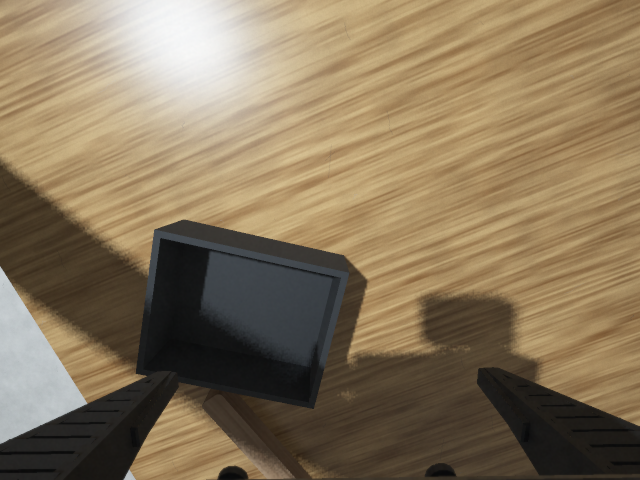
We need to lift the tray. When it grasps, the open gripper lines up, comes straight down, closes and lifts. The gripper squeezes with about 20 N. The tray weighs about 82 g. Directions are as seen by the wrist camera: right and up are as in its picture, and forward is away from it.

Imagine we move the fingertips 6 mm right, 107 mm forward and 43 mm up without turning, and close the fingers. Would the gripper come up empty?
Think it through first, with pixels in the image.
Open fingertips: (259, 245) and (408, 243)
Their height above the table: 10 mm
Way in: a finger hits the tray at (249, 257).
Answer: Yes
